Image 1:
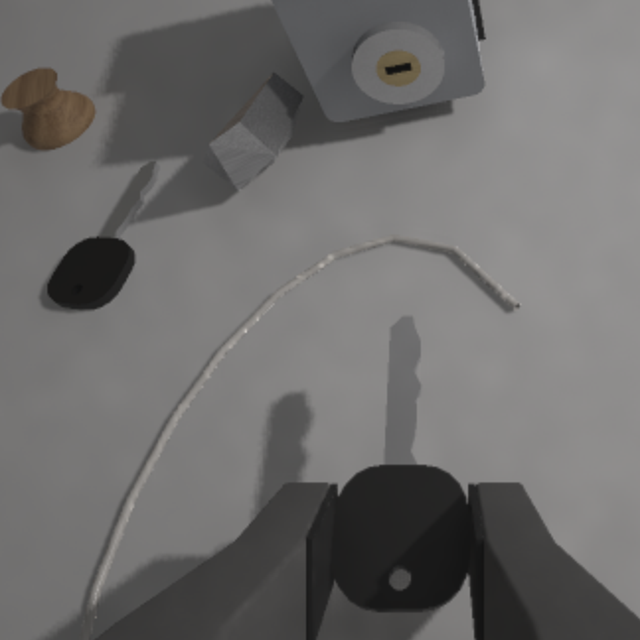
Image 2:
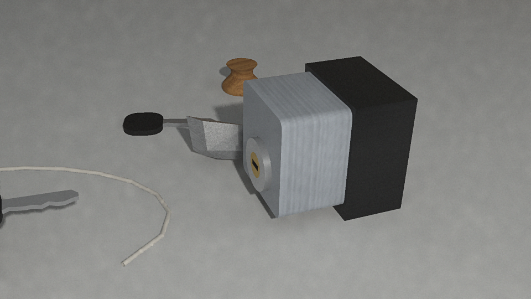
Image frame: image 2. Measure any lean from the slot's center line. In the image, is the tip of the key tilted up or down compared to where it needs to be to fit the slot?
down

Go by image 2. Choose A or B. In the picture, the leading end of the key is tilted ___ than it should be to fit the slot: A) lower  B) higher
A

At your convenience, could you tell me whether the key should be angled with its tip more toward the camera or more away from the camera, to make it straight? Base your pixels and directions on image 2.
Away

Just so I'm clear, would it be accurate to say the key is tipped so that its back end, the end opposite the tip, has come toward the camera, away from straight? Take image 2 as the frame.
No
